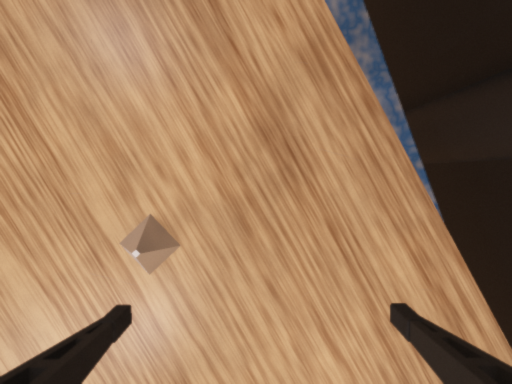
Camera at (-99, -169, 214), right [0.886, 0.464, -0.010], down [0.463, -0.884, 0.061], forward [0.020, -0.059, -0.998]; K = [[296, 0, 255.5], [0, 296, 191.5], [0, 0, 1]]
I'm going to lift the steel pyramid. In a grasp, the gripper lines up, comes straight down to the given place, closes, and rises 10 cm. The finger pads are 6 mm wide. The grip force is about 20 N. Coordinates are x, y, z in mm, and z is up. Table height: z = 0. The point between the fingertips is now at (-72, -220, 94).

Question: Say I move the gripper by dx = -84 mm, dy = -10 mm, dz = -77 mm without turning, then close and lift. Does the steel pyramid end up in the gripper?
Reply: No

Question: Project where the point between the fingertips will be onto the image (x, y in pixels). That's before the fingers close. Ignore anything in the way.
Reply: (143, 214)

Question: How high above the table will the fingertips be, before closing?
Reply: 17 mm
